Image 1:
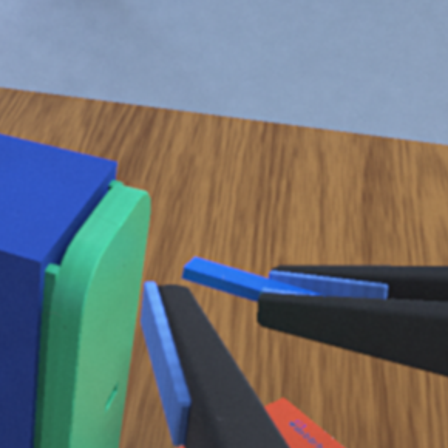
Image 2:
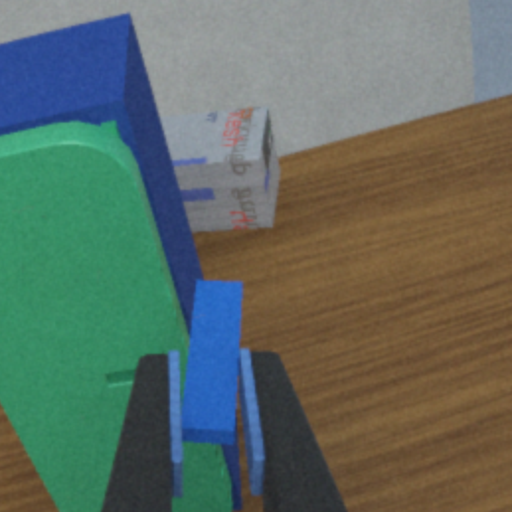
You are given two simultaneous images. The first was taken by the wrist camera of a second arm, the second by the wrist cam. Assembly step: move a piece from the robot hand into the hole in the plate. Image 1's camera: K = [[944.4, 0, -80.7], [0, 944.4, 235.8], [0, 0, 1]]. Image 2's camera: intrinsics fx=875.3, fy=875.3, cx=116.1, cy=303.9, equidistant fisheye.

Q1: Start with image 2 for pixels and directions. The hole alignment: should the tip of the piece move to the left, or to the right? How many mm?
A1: Left, 19.3 mm
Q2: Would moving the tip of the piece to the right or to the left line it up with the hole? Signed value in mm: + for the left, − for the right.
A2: 19.3
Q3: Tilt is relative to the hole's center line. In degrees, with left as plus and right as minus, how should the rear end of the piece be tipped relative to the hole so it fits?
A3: -5°
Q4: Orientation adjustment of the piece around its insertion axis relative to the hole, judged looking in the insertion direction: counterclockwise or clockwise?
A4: counterclockwise
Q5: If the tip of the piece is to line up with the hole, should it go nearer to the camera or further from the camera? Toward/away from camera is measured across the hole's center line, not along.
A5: Further
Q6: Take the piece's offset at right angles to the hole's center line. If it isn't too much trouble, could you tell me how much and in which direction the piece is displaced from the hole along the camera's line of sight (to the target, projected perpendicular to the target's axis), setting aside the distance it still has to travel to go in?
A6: 34.4 mm toward the camera
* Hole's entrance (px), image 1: (111, 396)
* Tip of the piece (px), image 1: (188, 267)
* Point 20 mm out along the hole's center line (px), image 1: (184, 422)
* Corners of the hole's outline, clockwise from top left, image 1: (118, 381), (116, 391), (105, 412), (106, 402)
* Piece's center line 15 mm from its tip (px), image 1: (243, 284)
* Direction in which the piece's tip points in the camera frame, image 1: [-0.82, -0.28, 0.50]
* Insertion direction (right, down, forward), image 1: [-0.87, -0.26, 0.42]
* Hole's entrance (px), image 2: (125, 377)
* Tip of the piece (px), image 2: (219, 288)
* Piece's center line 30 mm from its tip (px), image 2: (209, 404)
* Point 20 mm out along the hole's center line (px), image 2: (122, 446)
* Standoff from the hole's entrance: 9.1 mm
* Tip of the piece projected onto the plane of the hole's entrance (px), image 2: (217, 258)
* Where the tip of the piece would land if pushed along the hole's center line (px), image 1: (155, 258)
